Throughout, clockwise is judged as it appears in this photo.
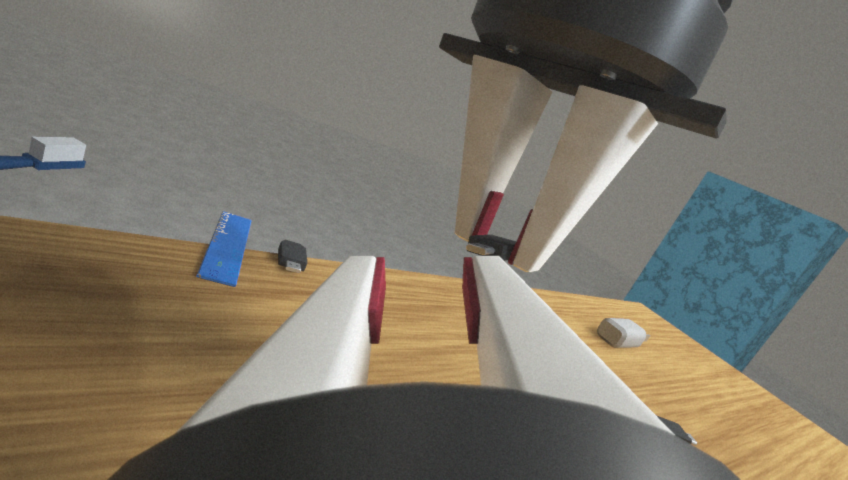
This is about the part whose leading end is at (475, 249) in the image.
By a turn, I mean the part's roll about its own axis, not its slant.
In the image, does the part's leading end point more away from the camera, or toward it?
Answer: toward

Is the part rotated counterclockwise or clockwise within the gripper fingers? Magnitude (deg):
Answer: 10 degrees counterclockwise
